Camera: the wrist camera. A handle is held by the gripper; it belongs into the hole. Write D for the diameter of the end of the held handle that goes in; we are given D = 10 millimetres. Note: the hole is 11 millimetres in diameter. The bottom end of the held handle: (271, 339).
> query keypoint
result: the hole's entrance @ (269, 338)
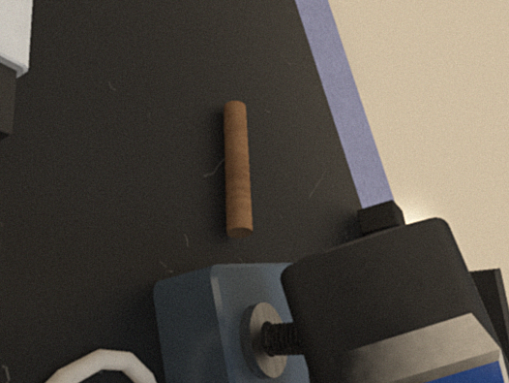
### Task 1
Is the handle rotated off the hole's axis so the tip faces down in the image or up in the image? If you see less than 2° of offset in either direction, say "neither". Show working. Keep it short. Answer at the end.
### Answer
Tip at (271, 339)
50 mm back along its center line: (436, 330)
If it were straight, that would be at (431, 308)
The difference has a component of 22.6 px down in the image
At about 3.99 px/mm, that's 22.6 / 3.99 = 5.7 mm
Its tail end leans asin(5.7 / 50) = 7° that way, so its tip points up in the image
Answer: Up
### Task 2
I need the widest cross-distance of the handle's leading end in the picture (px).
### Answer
32 px
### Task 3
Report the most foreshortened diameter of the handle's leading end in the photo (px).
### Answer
15 px
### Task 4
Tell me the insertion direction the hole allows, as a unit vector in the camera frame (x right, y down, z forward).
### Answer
[-0.85, 0.30, 0.43]
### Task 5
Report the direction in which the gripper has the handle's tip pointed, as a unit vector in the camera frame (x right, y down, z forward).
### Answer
[-0.86, 0.20, 0.46]
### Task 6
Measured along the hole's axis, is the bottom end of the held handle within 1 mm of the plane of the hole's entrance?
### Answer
Yes
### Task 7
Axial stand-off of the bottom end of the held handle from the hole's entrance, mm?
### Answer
0.6 mm
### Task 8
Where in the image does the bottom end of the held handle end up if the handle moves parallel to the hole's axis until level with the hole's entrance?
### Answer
(270, 340)
